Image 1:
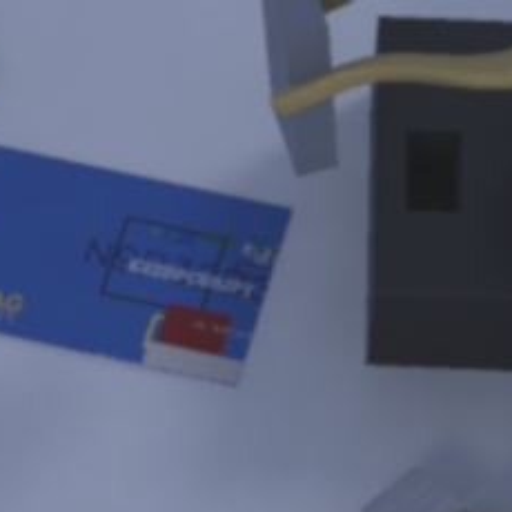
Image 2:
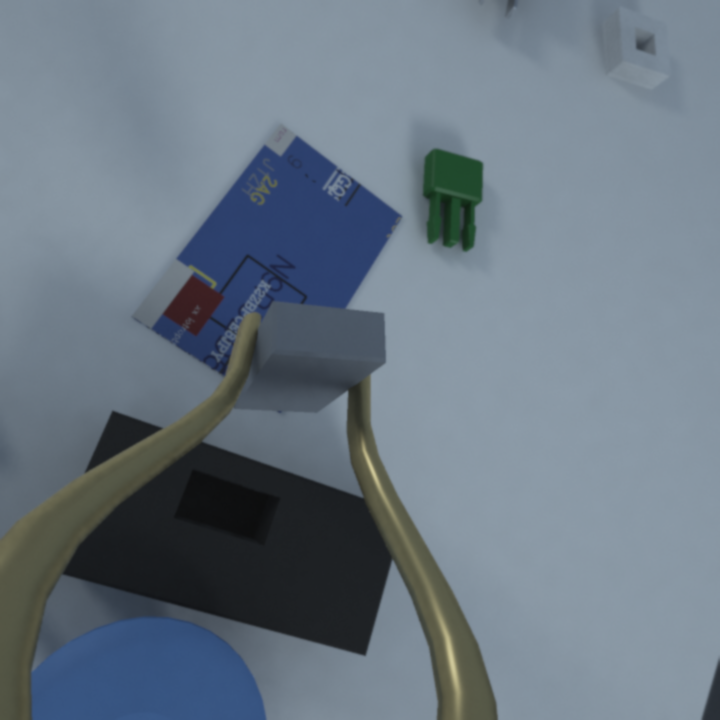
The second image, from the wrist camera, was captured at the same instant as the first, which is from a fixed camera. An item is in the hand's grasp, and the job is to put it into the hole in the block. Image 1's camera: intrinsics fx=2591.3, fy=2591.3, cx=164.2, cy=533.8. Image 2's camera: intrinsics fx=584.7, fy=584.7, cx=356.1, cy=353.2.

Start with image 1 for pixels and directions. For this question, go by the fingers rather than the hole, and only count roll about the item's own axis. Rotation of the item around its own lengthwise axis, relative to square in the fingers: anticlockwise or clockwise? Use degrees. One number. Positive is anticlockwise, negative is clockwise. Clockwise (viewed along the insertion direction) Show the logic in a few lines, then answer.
Across its tip, its midline runs from [287, 143] to [322, 133]
Square in the fingers, that would run from [286, 138] to [323, 138]
So it's rolled about 17° anticlockwise
Answer: 17

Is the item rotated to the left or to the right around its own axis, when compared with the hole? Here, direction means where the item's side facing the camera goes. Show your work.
Across its tip, its midline runs from [287, 143] to [322, 133]
Matched to the hole, that would run from [286, 138] to [323, 138]
So it's rolled about 17° to the right
Answer: Right

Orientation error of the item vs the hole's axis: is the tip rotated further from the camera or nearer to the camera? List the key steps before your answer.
If it were straight, the item would be seen about 40° from end-on
It's seen about 37° from end-on
Its tail end leans 40 - 37 = 3° nearer to the camera, so its tip points further from the camera
Answer: Further

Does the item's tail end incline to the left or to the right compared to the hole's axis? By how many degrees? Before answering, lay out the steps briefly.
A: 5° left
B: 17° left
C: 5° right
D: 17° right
Tip at [304, 138]
30 mm back along its center line: [298, 54]
If it were straight, that would be at [311, 48]
The difference has a component of 12.2 px to the left
At about 4.59 px/mm, that's 12.2 / 4.59 = 2.7 mm
Its tail end leans asin(2.7 / 30) = 5° that way, so its tip points to the right
Answer: A
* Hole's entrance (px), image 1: [433, 170]
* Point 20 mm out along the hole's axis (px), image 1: [441, 113]
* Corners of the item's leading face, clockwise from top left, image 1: [275, 110], [310, 101], [334, 166], [299, 176]
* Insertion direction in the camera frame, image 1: [0.00, 0.52, 0.85]
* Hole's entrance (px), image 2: [228, 507]
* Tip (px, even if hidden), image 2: [276, 392]
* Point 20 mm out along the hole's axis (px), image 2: [241, 513]
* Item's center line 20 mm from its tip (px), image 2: [294, 372]
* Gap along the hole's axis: 9.8 mm
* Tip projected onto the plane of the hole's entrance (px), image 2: [268, 396]
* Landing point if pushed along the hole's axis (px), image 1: [303, 166]
